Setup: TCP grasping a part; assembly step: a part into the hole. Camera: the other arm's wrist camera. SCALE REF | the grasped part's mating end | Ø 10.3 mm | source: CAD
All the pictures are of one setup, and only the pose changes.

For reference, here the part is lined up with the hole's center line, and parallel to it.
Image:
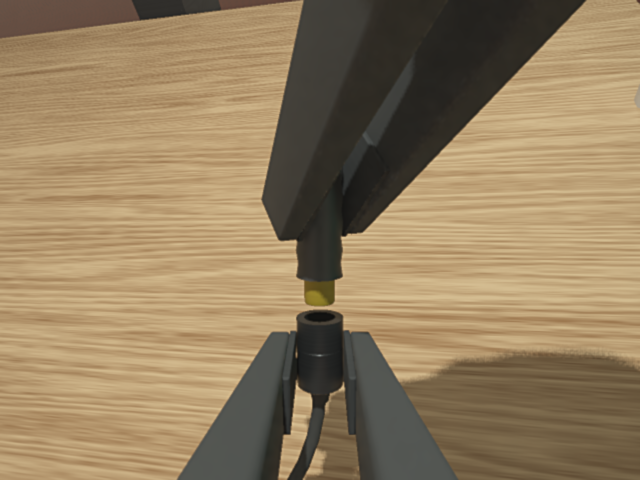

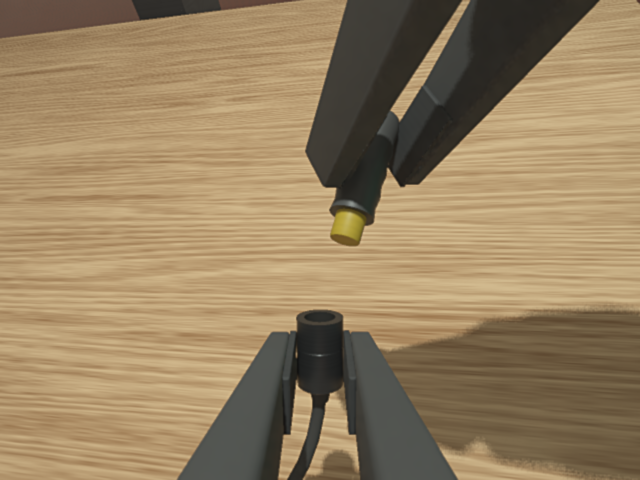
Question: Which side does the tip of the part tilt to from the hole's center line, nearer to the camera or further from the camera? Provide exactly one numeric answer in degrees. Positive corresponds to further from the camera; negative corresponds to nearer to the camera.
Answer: -29
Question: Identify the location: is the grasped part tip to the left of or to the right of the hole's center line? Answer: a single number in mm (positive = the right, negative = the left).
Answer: 8.2
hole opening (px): (319, 316)
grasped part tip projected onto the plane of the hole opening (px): (344, 316)
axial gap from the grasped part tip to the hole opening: 25.9 mm

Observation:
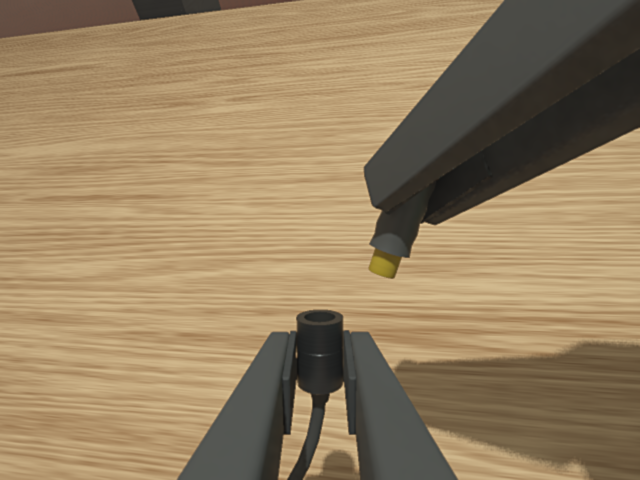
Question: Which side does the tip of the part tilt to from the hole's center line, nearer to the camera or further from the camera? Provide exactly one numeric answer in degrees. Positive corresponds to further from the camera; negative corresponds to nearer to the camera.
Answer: -2
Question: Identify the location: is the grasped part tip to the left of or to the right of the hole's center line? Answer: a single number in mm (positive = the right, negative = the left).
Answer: 21.3
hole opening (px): (319, 316)
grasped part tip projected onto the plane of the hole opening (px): (380, 303)
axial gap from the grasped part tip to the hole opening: 11.1 mm

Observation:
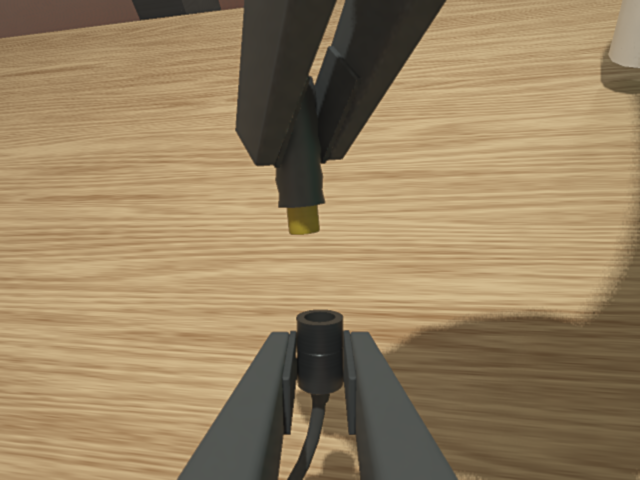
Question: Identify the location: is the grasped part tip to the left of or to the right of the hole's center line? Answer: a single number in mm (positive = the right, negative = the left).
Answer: -4.8
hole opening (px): (319, 316)
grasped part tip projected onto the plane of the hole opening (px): (305, 315)
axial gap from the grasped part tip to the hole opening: 28.4 mm

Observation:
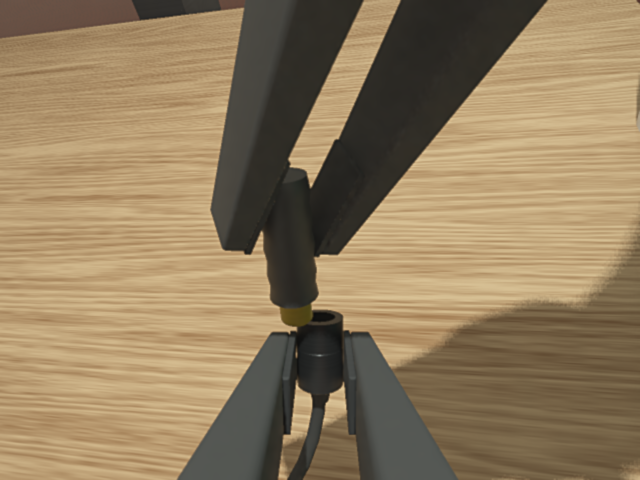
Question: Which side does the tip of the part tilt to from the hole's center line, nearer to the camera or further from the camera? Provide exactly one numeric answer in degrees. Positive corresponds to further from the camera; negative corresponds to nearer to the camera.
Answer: 17
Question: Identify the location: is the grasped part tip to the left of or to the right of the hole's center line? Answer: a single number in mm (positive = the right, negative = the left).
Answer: -7.6
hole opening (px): (319, 316)
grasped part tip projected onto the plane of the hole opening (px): (296, 322)
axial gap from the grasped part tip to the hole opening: 1.6 mm

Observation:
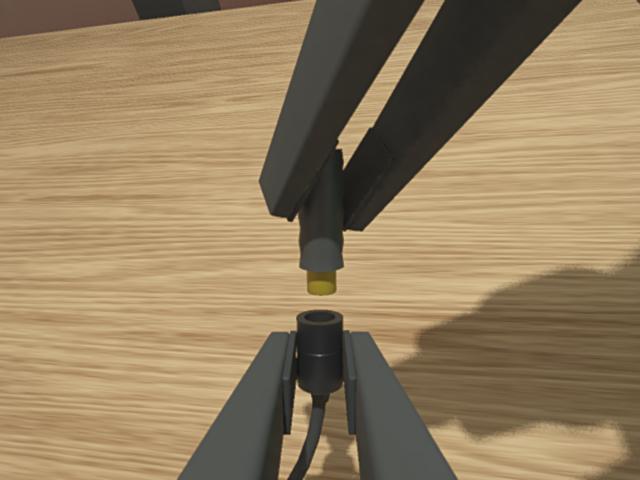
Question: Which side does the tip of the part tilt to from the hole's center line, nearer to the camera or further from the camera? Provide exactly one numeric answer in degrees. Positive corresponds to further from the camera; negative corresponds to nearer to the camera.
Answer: 2
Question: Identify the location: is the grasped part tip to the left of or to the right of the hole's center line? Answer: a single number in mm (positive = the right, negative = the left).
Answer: 0.7
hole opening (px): (319, 316)
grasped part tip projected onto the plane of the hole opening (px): (321, 311)
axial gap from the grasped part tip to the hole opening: 7.3 mm

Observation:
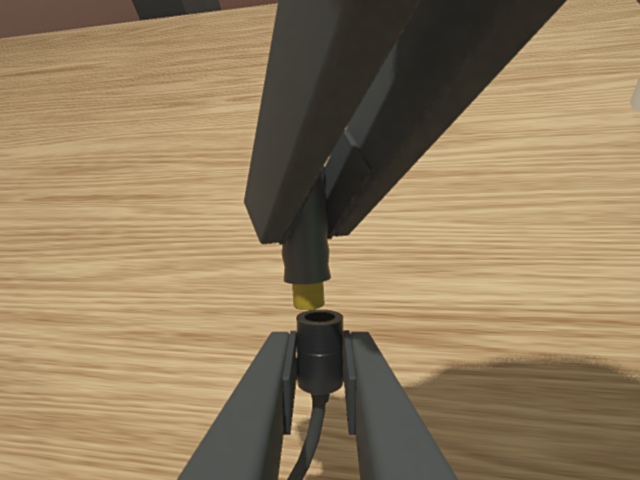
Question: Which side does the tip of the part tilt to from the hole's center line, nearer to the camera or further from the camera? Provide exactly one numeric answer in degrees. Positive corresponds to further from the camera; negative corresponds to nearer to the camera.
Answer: -1
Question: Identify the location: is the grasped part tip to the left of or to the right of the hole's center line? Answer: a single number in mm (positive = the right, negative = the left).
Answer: -3.5
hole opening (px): (319, 316)
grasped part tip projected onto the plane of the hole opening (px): (309, 320)
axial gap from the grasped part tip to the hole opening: 5.0 mm

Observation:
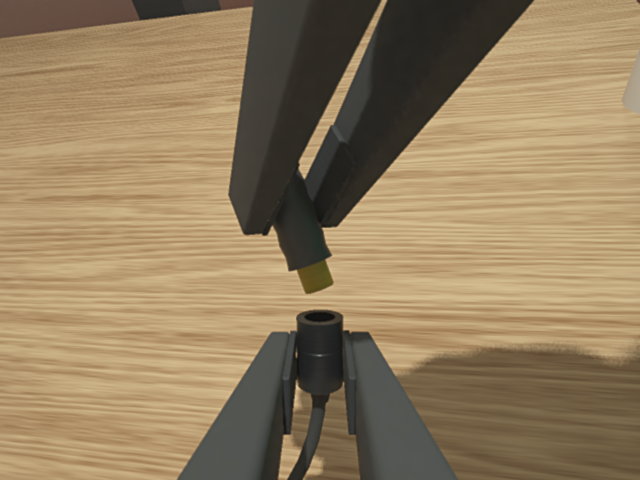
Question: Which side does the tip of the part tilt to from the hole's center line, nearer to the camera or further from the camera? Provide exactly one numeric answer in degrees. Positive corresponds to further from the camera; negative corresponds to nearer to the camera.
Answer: -7
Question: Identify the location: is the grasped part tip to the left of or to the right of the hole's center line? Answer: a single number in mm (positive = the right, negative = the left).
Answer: 0.1
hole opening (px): (319, 316)
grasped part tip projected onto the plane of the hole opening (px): (319, 316)
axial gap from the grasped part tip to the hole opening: 9.8 mm
